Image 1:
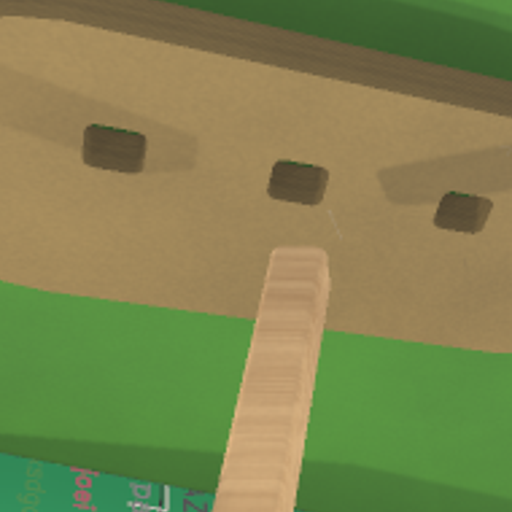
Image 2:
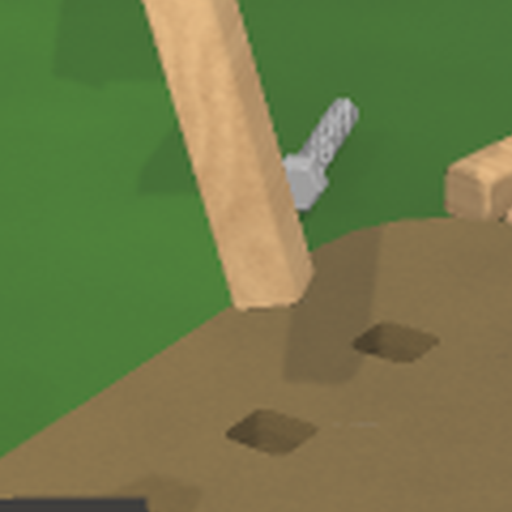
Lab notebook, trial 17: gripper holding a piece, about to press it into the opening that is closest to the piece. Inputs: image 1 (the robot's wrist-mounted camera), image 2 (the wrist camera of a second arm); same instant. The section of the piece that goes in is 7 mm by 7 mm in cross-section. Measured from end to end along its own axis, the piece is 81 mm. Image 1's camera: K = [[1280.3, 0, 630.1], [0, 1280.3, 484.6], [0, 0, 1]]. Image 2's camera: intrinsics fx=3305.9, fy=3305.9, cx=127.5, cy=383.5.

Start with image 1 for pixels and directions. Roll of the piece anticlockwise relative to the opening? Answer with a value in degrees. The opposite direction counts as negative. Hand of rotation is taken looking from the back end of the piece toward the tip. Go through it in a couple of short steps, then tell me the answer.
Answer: Across its tip, its midline runs from [277, 267] to [325, 268]
Matched to the opening, that would run from [278, 261] to [324, 274]
So it's rolled about 18° anticlockwise
So: 18
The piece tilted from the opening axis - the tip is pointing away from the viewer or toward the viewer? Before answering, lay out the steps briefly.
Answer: If it were straight, the piece would be seen about 48° from end-on
It's seen about 34° from end-on
Its back end leans 48 - 34 = 14° toward the viewer, so its tip points away from the viewer
So: Away
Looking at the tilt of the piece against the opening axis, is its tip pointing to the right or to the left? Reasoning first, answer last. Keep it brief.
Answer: Tip at [301, 268]
30 mm back along its center line: [273, 413]
If it were straight, that would be at [306, 457]
The difference has a component of 31.4 px to the left
At about 8.88 px/mm, that's 31.4 / 8.88 = 3.5 mm
Its back end leans asin(3.5 / 30) = 7° that way, so its tip points to the right
So: Right
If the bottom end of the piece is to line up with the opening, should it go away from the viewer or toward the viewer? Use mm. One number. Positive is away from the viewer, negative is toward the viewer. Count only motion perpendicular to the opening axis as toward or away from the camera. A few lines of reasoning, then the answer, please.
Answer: Image 1: tip at [301, 268], opening at [298, 183]
Image 2: tip at [275, 292], opening at [271, 431]
Let g be the gap along the axis, d the offset away from image 1's camera, and s the offset to the right in image 1
s ≈ 0.2 mm
In image 1 it looks 10.8 mm out along the axis: 0.7 g + 0.71 d = 10.8
In image 2 it looks 13.7 mm out along the axis: 0.87 g - 0.18 d + 0.46 s = 13.7
Solving: g = 15.6 mm, d = -0.2 mm
So: 0.2
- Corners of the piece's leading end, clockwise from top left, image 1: [274, 247], [322, 248], [327, 287], [280, 287]
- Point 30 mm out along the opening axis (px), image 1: [302, 355]
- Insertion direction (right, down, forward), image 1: [-0.15, -0.84, 0.52]
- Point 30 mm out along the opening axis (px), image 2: [279, 159]
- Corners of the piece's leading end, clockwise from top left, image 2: [254, 279], [312, 273], [296, 305], [238, 311]
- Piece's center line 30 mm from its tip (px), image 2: [195, 19]
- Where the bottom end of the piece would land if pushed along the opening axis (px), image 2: [271, 430]
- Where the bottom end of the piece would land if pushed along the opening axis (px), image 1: [299, 182]
